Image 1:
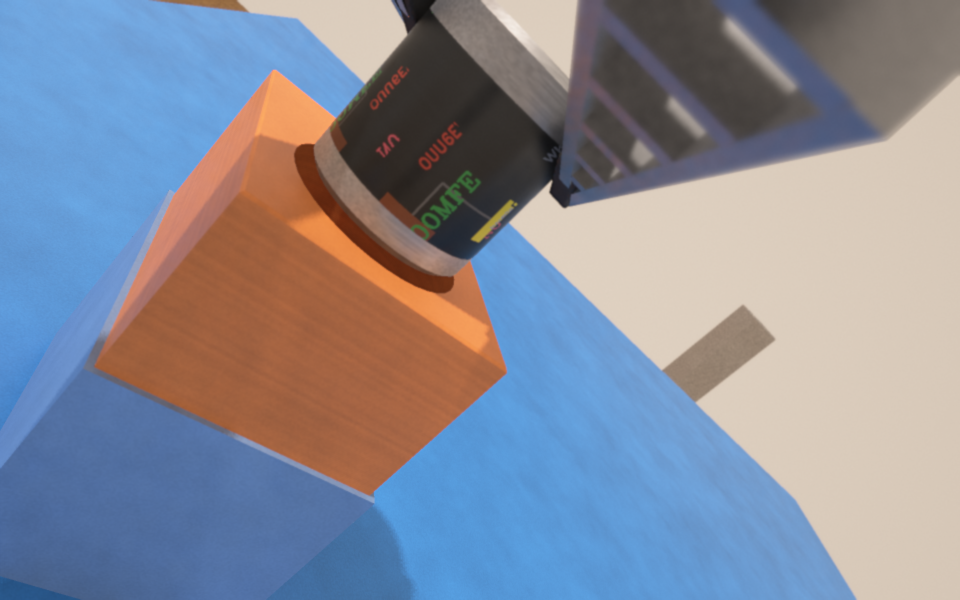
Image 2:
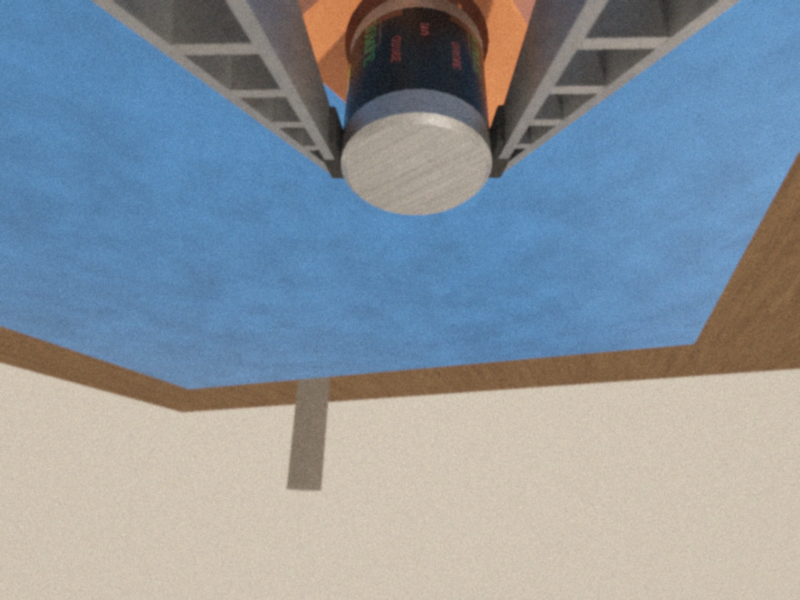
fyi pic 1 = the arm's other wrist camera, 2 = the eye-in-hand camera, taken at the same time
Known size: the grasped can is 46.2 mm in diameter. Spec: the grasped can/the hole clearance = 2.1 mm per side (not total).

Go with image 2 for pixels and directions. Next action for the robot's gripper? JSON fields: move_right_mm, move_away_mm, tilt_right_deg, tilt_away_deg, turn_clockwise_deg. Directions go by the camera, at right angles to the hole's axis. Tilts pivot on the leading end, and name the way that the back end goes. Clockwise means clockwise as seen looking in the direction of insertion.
{"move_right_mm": 0.0, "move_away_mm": -1.0, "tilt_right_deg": 0, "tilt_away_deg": 0, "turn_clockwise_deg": 0}
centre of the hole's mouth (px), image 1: (379, 217)
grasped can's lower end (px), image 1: (385, 212)
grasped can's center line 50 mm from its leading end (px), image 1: (530, 57)
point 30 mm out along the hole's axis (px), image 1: (463, 127)
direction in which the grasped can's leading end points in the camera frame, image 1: [-0.69, 0.66, 0.29]
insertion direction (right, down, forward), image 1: [-0.69, 0.66, 0.29]
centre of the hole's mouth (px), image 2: (416, 50)
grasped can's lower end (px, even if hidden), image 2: (416, 56)
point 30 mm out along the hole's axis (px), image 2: (416, 113)
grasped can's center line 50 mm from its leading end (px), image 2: (416, 168)
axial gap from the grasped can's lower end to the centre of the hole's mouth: 1.7 mm
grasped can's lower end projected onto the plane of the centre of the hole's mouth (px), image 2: (416, 52)
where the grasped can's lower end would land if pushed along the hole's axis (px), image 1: (381, 217)
